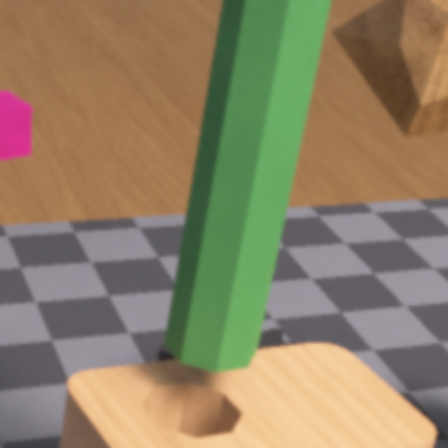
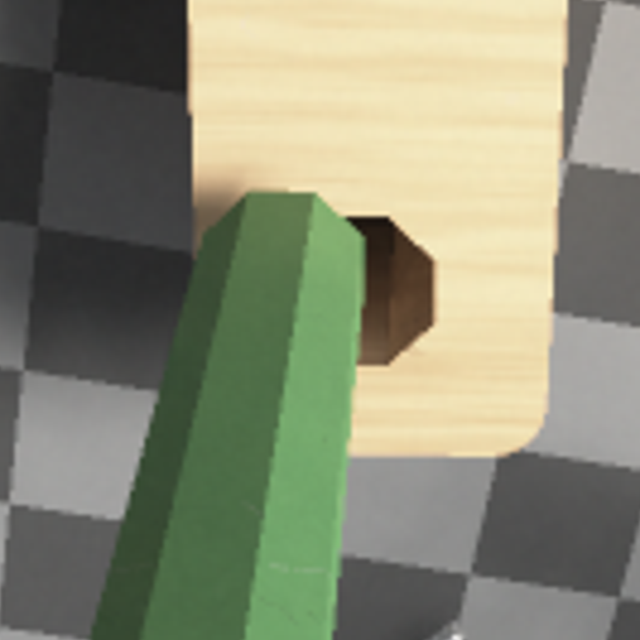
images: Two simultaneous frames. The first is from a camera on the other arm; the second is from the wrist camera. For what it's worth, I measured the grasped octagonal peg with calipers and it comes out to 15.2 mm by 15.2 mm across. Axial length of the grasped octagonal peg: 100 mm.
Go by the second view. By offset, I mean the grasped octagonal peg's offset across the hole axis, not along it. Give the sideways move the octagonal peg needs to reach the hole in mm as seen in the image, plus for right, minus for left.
+7 mm

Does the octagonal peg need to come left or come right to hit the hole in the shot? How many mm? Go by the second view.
Right, 7 mm

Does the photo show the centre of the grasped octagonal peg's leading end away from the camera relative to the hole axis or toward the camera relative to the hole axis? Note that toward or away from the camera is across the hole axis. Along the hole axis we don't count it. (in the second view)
toward

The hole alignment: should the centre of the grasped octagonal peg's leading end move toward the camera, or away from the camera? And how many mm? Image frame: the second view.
away, 5 mm
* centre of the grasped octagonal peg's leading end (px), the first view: [210, 348]
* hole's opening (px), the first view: [192, 409]
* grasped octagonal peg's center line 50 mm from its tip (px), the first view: [264, 67]
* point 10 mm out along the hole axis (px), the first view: [201, 358]
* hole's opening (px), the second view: [354, 291]
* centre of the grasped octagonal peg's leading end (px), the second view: [283, 265]
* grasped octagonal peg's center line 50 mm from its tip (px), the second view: [238, 516]
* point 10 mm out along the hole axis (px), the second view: [350, 332]
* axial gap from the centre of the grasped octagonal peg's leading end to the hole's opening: 8 mm
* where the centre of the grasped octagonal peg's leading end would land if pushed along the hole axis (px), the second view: [288, 237]
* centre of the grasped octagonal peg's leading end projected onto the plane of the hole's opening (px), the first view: [203, 385]

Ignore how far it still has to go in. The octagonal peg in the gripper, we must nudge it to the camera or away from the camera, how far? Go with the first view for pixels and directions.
To the camera, 9 mm.

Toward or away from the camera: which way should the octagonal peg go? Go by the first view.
Toward the camera
